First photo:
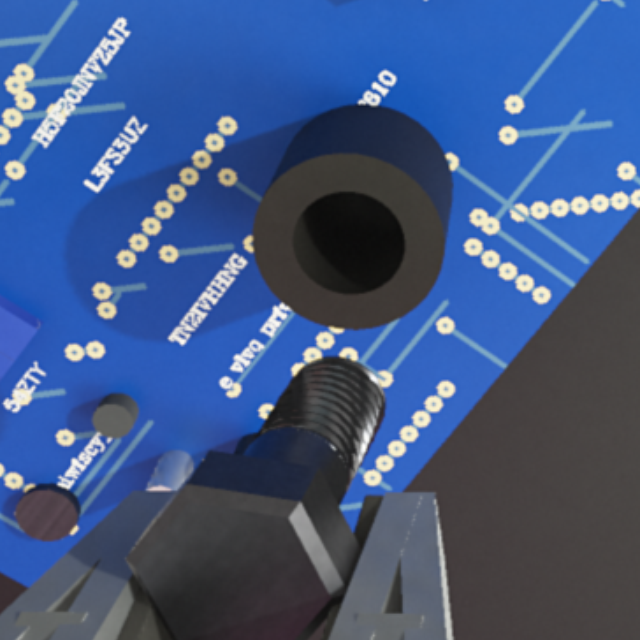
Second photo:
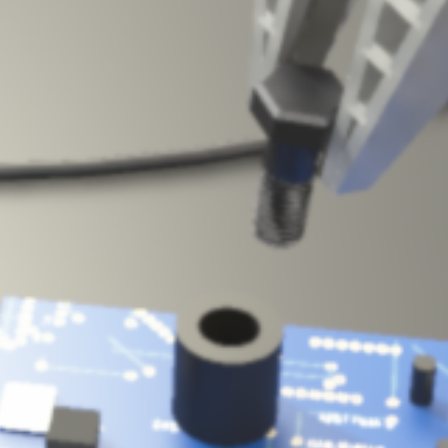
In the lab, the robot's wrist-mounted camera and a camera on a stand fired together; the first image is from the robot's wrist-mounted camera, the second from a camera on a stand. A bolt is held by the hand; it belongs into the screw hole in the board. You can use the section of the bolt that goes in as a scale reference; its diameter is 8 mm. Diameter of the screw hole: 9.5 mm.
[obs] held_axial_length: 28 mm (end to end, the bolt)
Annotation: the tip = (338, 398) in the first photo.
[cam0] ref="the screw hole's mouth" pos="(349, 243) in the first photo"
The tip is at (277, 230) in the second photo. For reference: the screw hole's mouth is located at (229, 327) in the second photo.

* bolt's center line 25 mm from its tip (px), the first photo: (246, 560)
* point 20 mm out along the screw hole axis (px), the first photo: (322, 331)
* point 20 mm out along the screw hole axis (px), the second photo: (235, 220)
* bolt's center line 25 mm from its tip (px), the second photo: (301, 104)
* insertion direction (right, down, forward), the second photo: [0.01, 0.85, 0.53]
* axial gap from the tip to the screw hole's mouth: 0.0150 m
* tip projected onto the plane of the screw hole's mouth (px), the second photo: (272, 309)
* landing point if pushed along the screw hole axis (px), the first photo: (357, 327)

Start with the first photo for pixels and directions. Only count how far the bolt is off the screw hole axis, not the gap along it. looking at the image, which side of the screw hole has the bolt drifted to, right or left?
right

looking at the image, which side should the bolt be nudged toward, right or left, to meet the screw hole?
left

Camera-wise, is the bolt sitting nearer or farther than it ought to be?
farther

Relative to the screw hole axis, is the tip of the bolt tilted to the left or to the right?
right

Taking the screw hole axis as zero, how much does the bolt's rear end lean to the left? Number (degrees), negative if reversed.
7

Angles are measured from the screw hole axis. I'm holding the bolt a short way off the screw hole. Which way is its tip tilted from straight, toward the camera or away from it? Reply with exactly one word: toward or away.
toward

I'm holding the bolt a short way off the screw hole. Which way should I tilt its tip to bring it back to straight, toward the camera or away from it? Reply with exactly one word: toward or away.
away
